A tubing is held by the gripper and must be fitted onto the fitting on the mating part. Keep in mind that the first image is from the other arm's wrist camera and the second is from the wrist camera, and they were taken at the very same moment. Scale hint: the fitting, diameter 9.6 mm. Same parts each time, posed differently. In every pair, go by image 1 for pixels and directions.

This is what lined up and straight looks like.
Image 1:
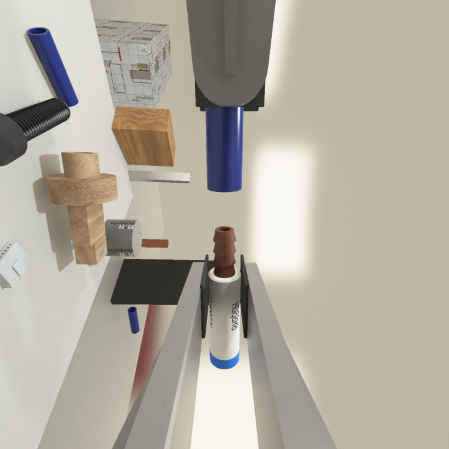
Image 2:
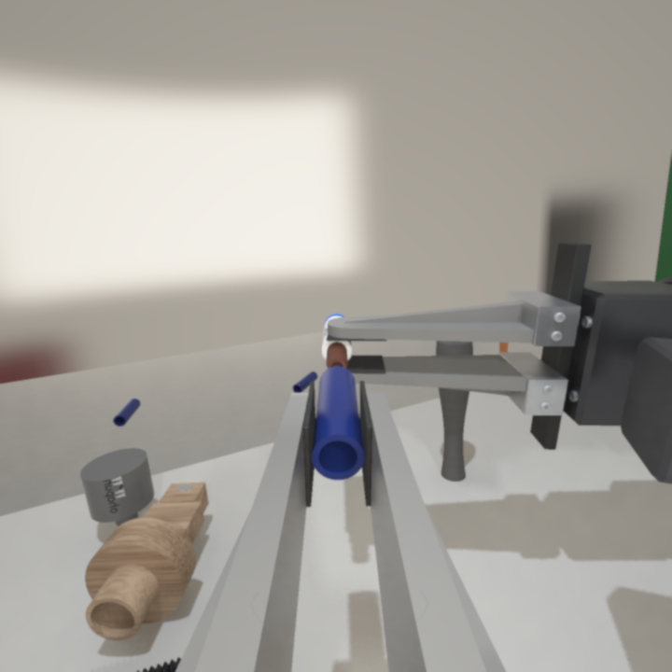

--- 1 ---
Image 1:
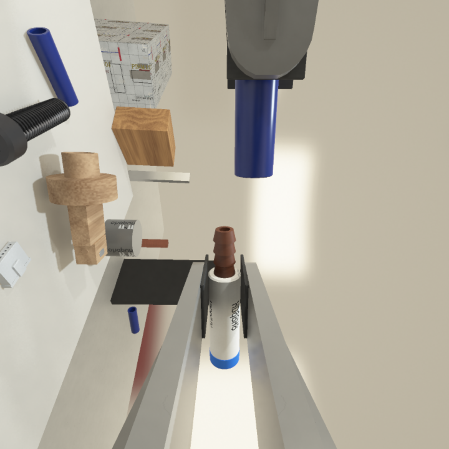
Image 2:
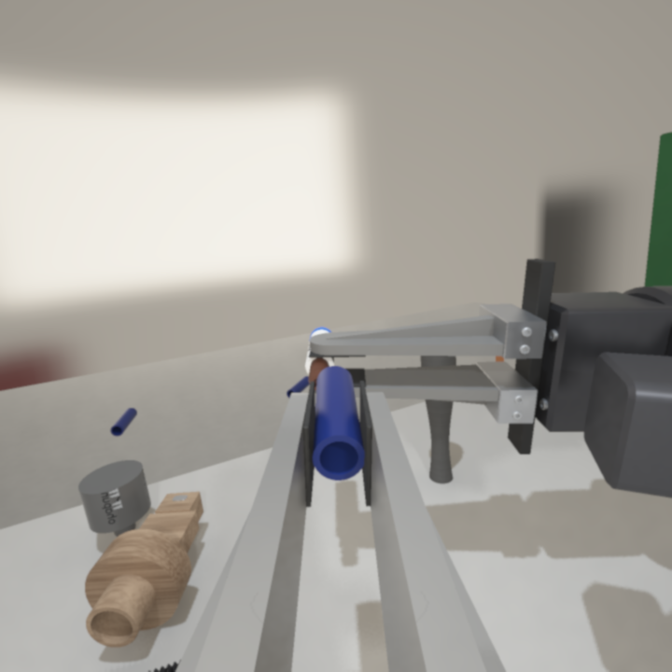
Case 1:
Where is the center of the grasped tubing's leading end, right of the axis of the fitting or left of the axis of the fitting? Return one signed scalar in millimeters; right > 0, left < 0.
10.7
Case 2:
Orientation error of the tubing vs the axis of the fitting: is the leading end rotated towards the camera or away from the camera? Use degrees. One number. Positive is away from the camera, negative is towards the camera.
1
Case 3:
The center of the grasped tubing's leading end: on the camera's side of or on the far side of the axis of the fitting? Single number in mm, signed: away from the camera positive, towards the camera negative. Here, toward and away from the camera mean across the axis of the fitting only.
-6.8
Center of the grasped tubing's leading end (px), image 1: (253, 175)
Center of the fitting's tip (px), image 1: (224, 229)

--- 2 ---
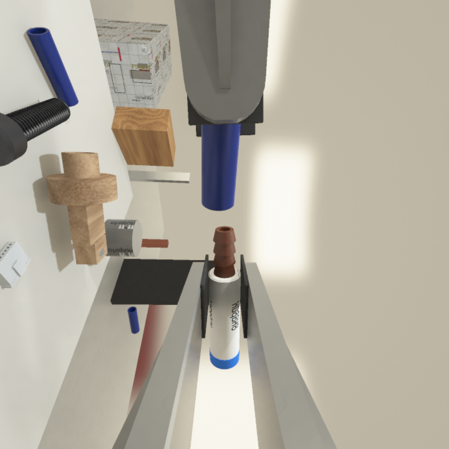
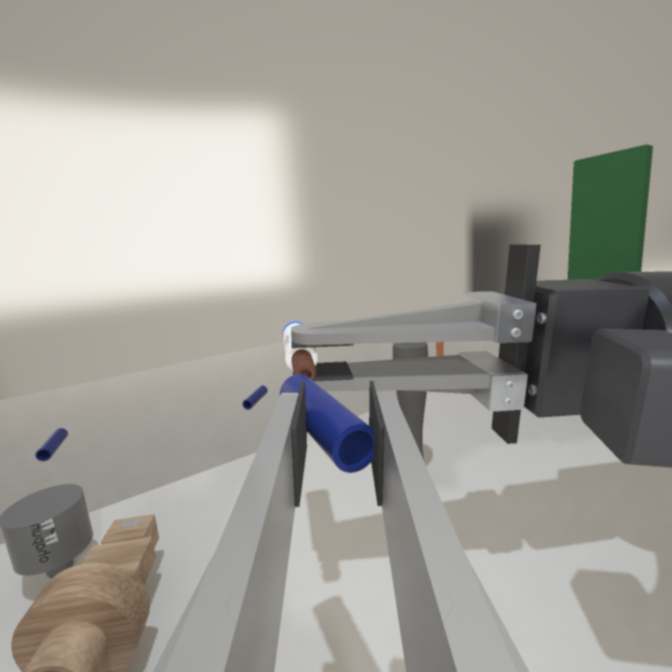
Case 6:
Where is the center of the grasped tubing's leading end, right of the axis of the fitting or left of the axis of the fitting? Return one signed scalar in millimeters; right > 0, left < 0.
-2.7
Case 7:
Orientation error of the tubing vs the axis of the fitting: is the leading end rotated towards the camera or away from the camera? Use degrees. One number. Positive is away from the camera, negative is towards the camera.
15
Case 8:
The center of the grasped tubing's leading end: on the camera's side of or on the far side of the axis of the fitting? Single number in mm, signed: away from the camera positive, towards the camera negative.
4.2
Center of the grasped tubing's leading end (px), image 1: (217, 202)
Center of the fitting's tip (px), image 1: (224, 229)

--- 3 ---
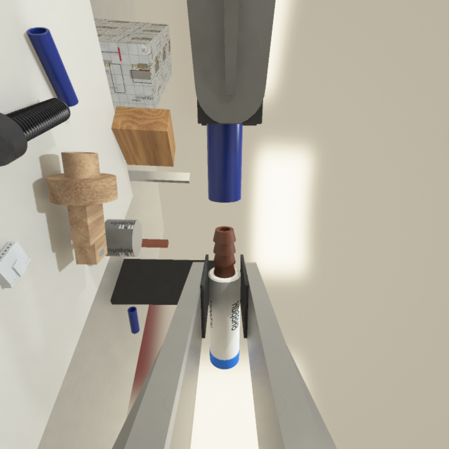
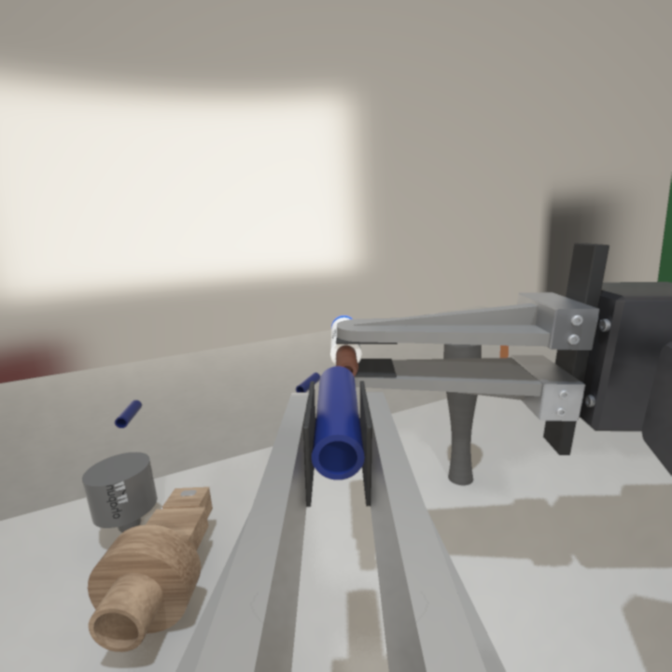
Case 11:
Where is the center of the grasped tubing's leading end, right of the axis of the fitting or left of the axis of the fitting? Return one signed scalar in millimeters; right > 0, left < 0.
0.1
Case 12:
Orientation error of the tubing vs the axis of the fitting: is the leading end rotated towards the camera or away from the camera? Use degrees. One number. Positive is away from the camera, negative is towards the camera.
0
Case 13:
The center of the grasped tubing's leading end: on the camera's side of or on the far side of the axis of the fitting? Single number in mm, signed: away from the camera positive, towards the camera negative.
4.2
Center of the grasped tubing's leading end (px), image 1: (224, 198)
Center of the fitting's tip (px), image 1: (224, 229)
